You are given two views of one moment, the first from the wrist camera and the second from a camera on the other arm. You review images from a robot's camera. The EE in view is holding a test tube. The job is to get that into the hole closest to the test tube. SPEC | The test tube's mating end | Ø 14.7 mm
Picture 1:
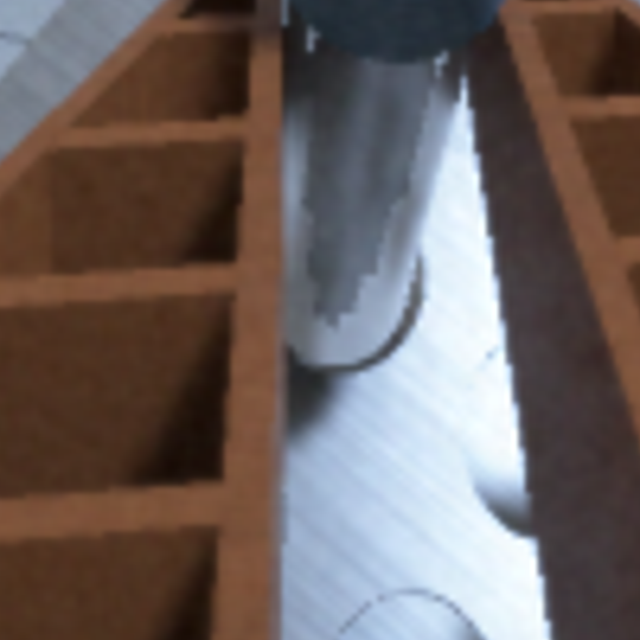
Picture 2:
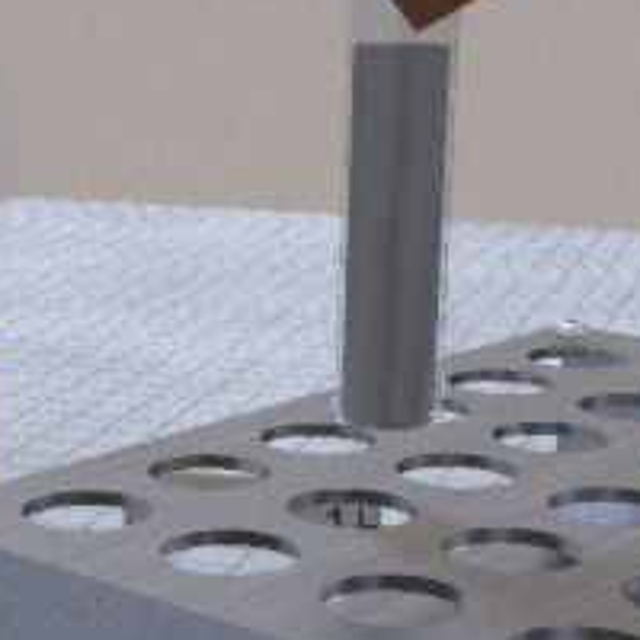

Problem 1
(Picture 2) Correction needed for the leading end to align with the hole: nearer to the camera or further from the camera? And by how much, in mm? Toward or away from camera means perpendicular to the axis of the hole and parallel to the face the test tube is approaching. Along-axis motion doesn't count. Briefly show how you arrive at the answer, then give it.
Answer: Picture 2: leading end at x=386, y=419, hole at x=351, y=507
Picture 1: leading end at x=336, y=284, hole at x=343, y=276
Let g be the gap along the axis, d the offset away from picture 2's camera, and s the offset to the right in picture 2
s ≈ 4.4 mm
In picture 2 it looks 12.3 mm out along the axis: 0.96 g + 0.3 d = 12.3
In picture 1 it looks -0.7 mm across the axis (right is positive): 0.99 d + 0.13 s = -0.7
Solving: g = 13.2 mm, d = -1.3 mm
Final answer: Further, 1.3 mm
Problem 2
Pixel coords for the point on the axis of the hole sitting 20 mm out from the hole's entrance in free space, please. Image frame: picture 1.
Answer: x=350, y=214
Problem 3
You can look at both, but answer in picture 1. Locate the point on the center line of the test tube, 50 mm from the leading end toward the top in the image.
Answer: x=369, y=95
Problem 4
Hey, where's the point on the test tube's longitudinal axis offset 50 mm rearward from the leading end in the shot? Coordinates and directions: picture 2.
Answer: x=401, y=45
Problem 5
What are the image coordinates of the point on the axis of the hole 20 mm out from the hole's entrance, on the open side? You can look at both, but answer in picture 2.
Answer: x=356, y=368
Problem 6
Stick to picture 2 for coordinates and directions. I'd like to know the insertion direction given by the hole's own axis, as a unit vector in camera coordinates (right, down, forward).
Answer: [0.00, 0.96, 0.27]
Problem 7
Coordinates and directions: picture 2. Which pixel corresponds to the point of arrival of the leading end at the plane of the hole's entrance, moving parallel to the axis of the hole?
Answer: x=383, y=511
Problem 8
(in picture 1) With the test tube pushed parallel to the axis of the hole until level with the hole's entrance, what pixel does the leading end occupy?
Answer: x=333, y=323
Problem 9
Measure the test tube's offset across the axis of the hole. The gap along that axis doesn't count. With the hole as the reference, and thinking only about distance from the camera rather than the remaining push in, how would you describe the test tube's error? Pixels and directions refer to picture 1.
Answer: Closer to the camera than the target
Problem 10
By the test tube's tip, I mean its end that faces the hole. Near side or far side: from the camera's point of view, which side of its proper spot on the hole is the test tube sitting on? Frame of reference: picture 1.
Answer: Near side
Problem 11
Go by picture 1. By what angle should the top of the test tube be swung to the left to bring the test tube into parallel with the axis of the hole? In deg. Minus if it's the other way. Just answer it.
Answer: 1
